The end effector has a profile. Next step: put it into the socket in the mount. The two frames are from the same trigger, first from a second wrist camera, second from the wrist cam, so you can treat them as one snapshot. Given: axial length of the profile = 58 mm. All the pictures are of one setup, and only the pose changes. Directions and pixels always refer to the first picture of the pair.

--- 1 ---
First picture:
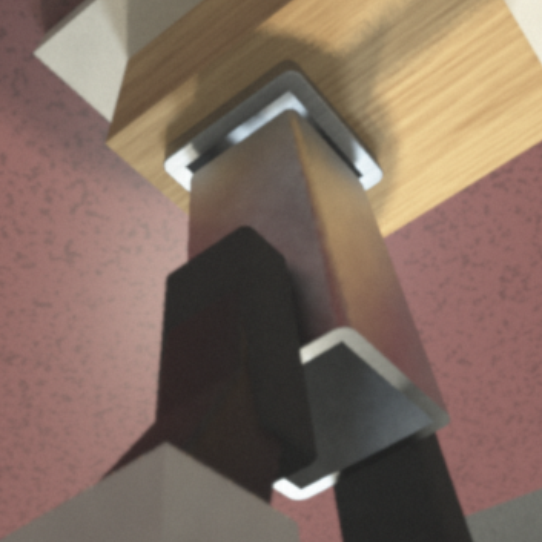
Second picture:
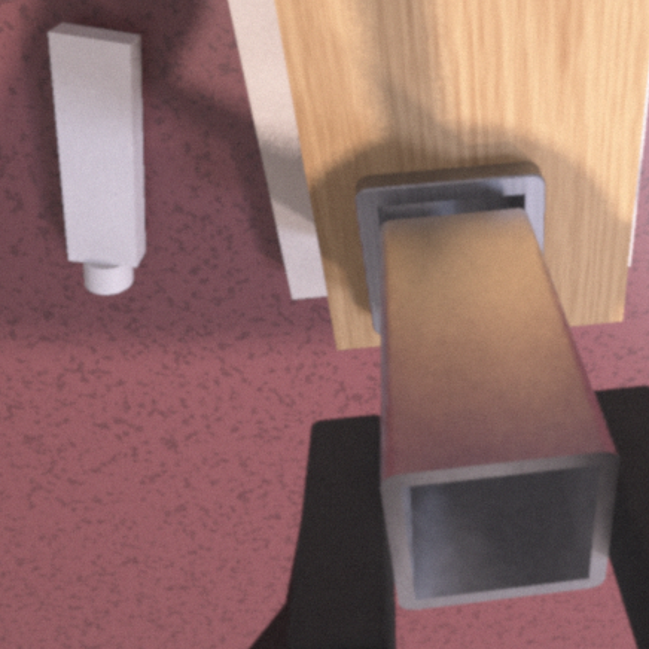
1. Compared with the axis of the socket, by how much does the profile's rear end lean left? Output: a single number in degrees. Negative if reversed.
0

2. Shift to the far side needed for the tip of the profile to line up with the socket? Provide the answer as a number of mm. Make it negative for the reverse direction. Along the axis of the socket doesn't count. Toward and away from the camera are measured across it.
0.0

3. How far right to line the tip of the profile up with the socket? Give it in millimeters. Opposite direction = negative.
0.0
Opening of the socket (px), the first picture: (276, 171)

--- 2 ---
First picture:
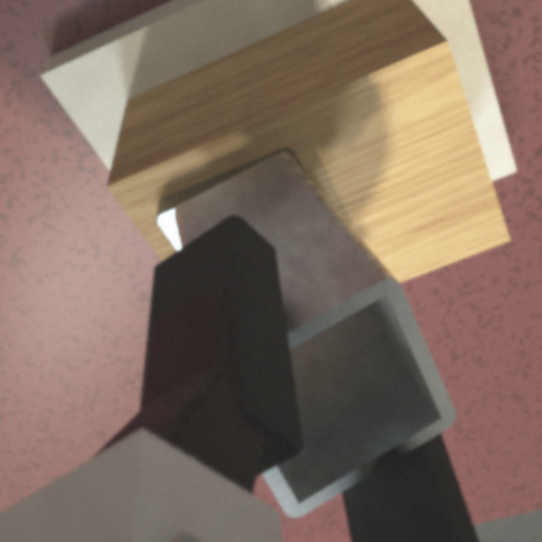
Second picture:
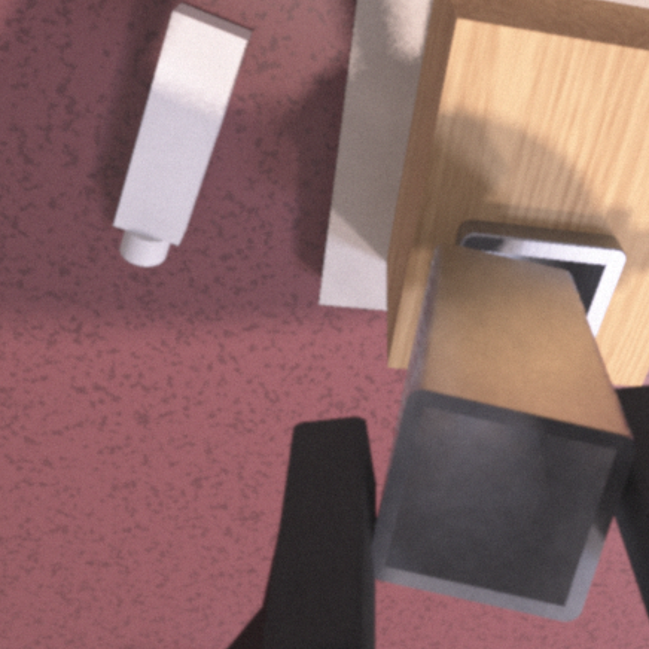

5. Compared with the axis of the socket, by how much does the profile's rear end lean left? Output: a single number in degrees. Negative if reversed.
-10

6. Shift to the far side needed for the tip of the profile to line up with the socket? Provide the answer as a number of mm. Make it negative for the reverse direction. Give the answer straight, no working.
13.4
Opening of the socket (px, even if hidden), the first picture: (254, 240)

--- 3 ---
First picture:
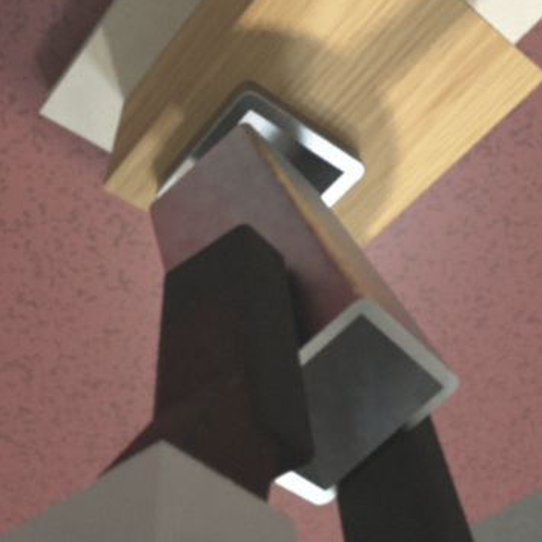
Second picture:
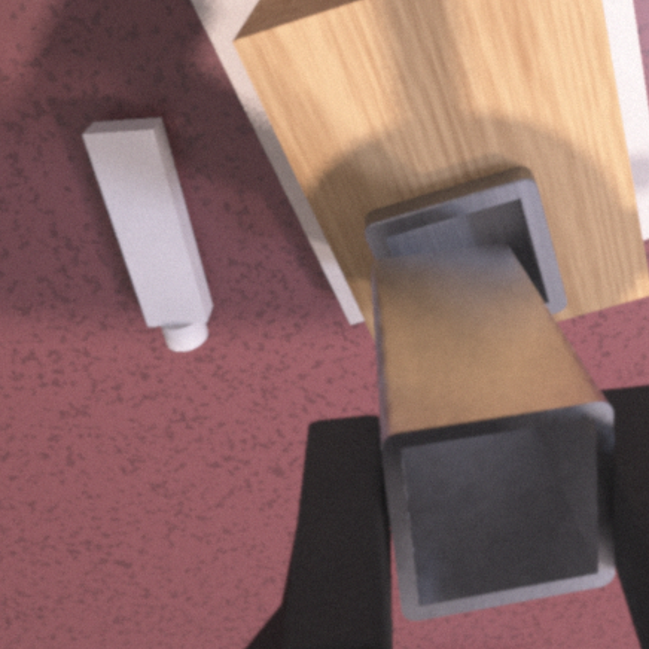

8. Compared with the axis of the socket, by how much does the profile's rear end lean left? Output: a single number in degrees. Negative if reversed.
-13

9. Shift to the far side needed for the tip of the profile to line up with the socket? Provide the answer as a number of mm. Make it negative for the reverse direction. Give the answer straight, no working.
4.2

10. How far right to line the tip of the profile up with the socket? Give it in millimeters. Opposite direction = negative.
6.0
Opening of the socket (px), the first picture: (260, 184)
